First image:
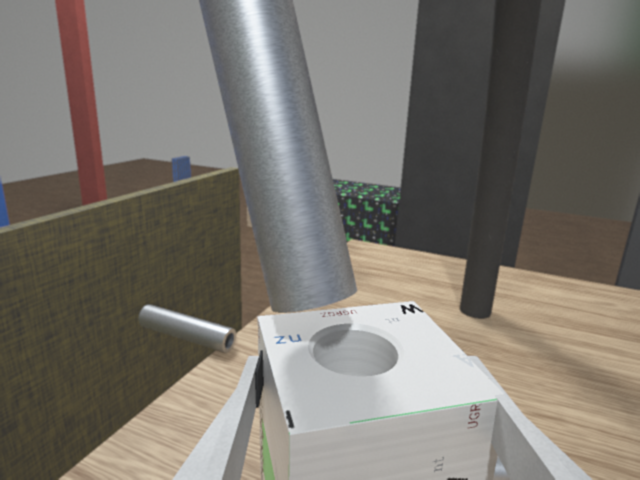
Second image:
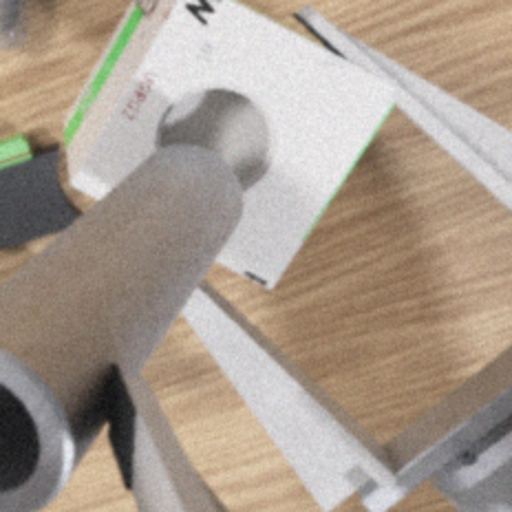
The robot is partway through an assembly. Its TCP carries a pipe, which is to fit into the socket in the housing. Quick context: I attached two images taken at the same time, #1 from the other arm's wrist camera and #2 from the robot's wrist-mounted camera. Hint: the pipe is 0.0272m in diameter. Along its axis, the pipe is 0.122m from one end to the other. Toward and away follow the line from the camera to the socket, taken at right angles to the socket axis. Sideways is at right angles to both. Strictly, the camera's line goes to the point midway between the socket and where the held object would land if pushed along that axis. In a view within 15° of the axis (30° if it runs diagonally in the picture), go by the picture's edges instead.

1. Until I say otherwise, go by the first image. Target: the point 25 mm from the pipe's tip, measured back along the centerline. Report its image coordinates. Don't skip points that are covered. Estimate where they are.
(296, 220)
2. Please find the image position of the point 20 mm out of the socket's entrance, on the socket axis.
(359, 290)
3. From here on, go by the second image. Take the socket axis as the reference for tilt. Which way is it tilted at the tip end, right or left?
right
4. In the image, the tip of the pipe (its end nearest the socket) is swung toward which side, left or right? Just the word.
right
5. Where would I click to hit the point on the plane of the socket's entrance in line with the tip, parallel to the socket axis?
(177, 178)
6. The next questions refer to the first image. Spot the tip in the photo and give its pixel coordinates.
(314, 299)
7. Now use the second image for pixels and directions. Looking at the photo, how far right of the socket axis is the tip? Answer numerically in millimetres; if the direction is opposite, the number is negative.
-13
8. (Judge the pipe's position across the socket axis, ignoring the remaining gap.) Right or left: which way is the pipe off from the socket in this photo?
It's off to the left.
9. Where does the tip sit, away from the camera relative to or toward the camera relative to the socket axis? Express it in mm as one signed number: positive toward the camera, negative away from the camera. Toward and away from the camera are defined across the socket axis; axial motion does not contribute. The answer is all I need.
-4
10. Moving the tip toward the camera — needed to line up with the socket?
Yes
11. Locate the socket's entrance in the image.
(215, 141)
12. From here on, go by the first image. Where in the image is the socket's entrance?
(355, 347)
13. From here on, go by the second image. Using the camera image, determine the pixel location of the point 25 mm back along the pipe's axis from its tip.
(159, 228)
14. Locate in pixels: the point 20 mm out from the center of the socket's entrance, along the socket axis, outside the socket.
(230, 162)
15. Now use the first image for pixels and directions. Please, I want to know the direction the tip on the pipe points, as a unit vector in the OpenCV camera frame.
[0.22, 0.97, 0.06]
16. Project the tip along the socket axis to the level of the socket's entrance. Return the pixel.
(313, 346)
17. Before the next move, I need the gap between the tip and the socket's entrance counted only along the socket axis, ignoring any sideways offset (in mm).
17
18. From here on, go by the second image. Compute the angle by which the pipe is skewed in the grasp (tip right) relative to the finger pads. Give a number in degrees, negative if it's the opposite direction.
28
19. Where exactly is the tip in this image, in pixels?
(186, 198)
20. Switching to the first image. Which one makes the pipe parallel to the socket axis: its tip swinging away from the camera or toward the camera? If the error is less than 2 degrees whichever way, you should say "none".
Away
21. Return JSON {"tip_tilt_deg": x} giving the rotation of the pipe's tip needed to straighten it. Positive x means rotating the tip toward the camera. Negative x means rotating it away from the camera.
{"tip_tilt_deg": -15}
